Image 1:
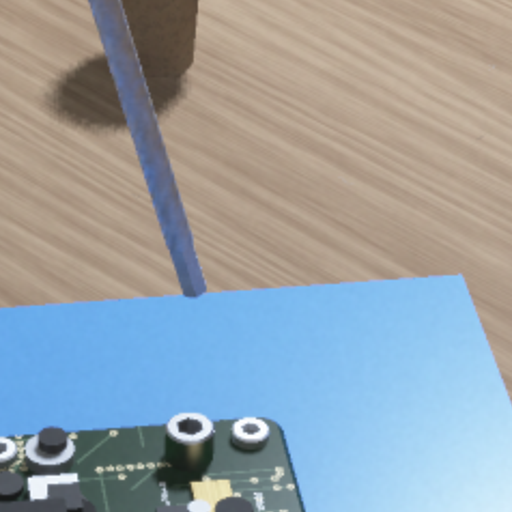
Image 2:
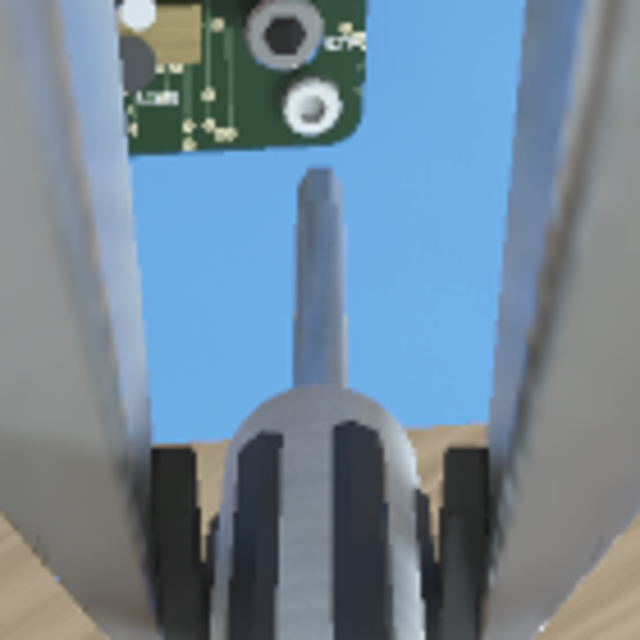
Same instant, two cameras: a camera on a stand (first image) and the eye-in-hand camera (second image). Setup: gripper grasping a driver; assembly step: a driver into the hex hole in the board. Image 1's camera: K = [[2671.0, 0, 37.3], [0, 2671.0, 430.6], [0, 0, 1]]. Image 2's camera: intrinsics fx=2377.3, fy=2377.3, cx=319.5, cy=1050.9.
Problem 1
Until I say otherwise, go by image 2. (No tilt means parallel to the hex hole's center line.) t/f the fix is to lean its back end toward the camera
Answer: false

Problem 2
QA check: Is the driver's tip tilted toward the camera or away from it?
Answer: The tip is tilted 16° away from the camera.

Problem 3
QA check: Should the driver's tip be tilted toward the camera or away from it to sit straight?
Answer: The tip should be tilted 16° toward the camera.

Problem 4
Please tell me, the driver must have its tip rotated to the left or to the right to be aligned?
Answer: To the left.

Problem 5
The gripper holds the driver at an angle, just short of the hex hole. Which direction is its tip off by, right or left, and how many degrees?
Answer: Right, 4 degrees
